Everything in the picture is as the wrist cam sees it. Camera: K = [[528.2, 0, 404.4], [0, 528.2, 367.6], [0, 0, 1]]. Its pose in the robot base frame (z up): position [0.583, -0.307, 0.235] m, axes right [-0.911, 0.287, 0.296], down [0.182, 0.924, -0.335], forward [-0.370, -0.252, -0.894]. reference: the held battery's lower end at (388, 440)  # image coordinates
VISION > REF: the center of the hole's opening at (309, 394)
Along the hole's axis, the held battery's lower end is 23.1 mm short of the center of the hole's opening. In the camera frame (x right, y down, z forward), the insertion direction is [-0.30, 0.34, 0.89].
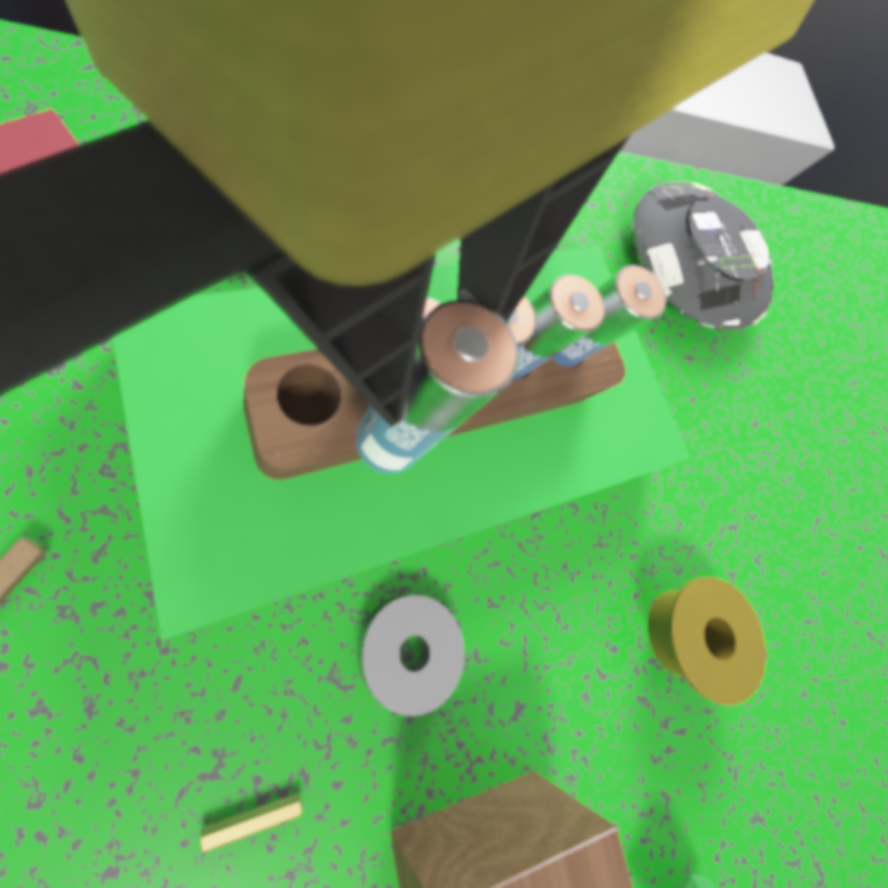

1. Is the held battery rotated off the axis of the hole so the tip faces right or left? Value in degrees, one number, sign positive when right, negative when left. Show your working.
Tip at (388, 440)
50 mm back along its center line: (438, 382)
If it were straight, that would be at (447, 393)
The difference has a component of 9.2 px left
At about 4.13 px/mm, that's 9.2 / 4.13 = 2.2 mm
Its upper end leans asin(2.2 / 50) = 3° that way, so its tip points right
Final answer: 3
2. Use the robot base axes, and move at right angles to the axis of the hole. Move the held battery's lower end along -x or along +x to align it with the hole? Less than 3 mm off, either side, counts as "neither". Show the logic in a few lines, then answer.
Move right ≈ -22.8 mm, along [-0.95, 0.30, 0.00]
Move toward the bottom of the picture ≈ -19.8 mm, along [0.30, 0.95, 0.00]
x: -22.8 × -0.95 + -19.8 × 0.3 = 15.7 mm
Final answer: +x
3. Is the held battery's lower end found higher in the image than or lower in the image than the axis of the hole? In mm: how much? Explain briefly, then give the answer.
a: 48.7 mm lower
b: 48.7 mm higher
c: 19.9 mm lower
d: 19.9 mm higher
Tip at (388, 440), hole at (309, 394)
Gap along the axis ≈ 23.1 mm
Pushed straight in, it lands at (371, 454)
Its miss has a component of 55.0 px toward the bottom of the picture
Scale that way ≈ 2.77 px/mm
Offset = 55.0 / 2.77 = 19.9 mm
Final answer: c
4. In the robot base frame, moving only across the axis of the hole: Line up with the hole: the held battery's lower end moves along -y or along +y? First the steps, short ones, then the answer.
Move right ≈ -22.8 mm, along [-0.95, 0.30, 0.00]
Move toward the bottom of the picture ≈ -19.8 mm, along [0.30, 0.95, 0.00]
y: -22.8 × 0.3 + -19.8 × 0.95 = -25.6 mm
Final answer: -y
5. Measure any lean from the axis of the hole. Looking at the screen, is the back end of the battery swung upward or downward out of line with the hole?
upward
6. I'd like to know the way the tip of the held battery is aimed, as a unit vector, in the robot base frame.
[-0.03, 0.06, -1.00]
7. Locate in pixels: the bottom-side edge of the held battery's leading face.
(388, 473)
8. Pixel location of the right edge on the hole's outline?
(341, 397)
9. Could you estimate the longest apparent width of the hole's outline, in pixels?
65
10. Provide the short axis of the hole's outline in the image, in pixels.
61
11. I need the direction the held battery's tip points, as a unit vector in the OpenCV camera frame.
[-0.25, 0.38, 0.89]
